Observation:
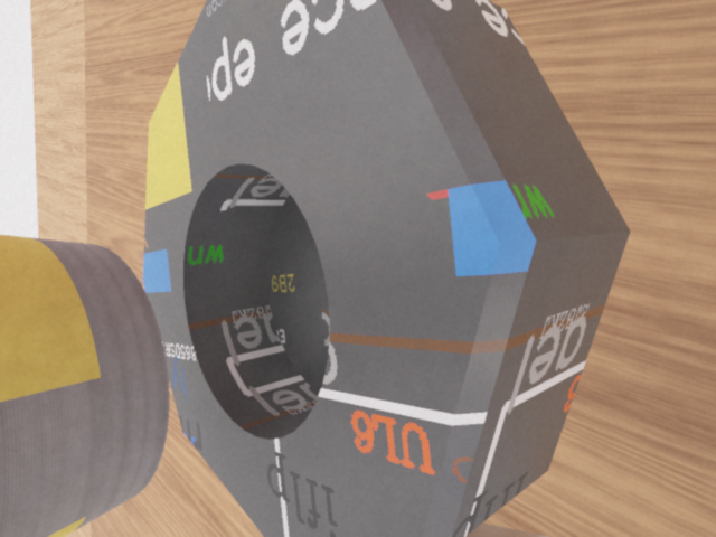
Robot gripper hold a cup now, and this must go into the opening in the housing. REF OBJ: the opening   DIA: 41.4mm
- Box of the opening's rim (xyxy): [183, 164, 329, 438]
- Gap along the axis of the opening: 18 mm

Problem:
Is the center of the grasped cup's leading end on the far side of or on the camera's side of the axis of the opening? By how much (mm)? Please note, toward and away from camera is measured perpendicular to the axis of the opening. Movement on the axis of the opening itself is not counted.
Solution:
14 mm to the far side

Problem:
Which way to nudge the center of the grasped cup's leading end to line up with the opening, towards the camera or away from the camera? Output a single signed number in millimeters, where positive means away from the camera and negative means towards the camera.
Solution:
-14

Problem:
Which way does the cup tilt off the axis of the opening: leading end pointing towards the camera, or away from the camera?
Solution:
Away

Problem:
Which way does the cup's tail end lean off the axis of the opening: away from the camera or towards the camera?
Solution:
Towards
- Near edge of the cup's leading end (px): (166, 362)
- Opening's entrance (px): (242, 302)
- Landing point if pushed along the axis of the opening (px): (208, 347)
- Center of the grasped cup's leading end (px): (96, 371)
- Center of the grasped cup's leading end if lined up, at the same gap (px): (119, 321)
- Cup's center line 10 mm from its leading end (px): (18, 387)
